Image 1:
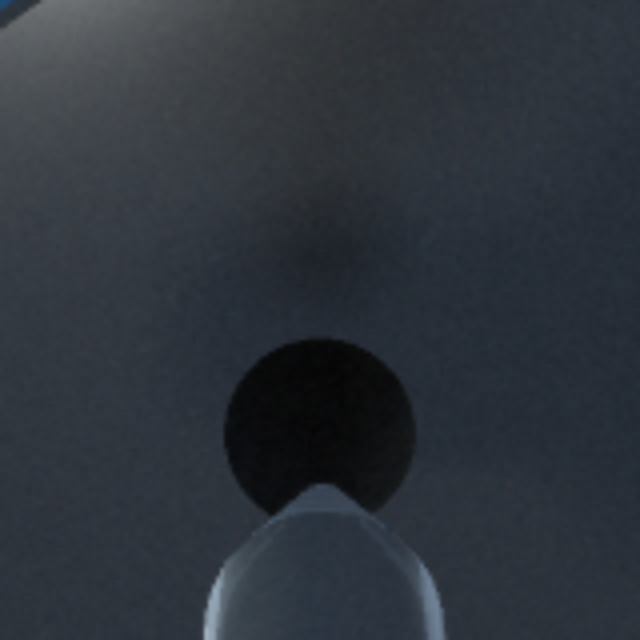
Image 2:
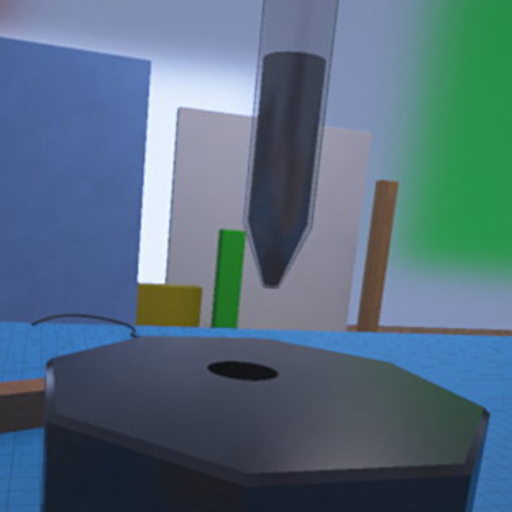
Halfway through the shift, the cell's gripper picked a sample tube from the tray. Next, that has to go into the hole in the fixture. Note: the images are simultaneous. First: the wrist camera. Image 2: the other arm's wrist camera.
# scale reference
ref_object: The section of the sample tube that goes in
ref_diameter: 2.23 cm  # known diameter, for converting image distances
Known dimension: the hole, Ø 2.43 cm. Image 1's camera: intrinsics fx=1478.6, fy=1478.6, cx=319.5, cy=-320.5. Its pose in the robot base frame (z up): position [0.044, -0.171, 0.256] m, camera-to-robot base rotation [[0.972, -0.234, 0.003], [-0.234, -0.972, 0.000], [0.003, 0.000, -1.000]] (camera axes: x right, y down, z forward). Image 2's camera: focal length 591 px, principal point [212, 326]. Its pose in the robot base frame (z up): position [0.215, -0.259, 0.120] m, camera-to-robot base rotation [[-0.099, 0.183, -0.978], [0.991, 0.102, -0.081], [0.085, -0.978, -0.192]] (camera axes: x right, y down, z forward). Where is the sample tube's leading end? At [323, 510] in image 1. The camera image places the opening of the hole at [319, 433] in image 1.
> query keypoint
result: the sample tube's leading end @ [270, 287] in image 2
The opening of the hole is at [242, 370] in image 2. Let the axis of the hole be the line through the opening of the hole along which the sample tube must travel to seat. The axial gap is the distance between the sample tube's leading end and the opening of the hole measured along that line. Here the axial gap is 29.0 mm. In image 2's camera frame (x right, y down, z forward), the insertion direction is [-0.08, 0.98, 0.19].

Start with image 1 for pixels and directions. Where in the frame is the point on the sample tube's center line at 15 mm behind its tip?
[323, 596]
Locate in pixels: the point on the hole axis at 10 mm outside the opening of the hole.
[320, 476]
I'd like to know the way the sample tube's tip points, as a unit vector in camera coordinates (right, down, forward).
[0.00, 0.00, 1.00]
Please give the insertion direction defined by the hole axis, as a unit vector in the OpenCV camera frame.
[0.00, 0.00, 1.00]
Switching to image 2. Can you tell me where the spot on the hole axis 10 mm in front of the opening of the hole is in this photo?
[245, 341]
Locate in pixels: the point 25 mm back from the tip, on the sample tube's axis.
[278, 209]
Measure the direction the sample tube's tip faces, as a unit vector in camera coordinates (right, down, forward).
[-0.08, 0.98, 0.19]
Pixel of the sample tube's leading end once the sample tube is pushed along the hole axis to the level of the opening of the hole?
[261, 373]
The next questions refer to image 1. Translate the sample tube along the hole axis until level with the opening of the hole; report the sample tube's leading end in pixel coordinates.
[321, 381]
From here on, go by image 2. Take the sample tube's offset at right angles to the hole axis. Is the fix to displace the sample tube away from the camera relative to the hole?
Yes
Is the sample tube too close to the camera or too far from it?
Too close
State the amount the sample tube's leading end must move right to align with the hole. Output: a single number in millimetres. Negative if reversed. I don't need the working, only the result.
-6
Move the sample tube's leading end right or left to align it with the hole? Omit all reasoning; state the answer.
left
